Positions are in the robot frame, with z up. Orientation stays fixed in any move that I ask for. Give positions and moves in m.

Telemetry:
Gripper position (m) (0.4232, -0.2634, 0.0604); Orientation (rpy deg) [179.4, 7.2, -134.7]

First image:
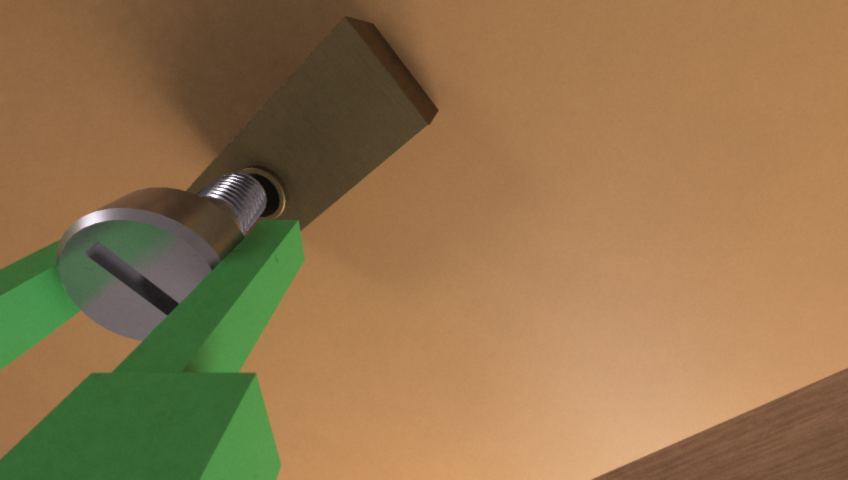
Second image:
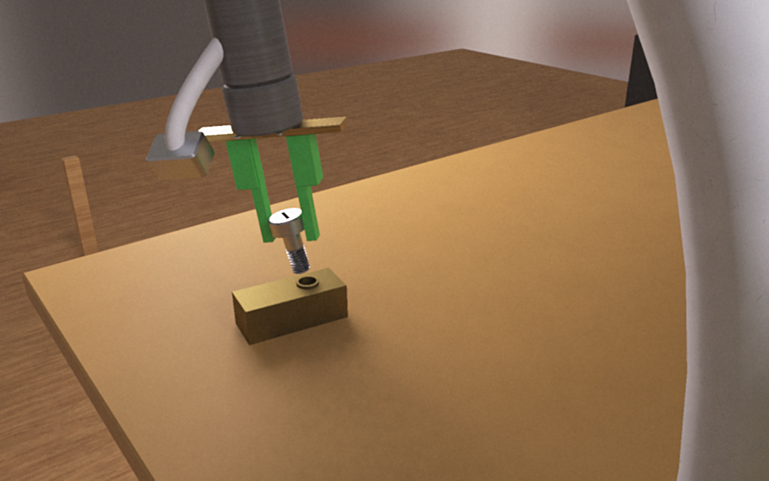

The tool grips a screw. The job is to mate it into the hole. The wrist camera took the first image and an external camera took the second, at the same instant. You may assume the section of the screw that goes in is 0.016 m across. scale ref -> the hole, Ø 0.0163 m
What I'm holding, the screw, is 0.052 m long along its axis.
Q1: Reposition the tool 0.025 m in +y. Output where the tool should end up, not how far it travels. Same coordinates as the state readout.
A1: (0.4232, -0.2384, 0.0604)
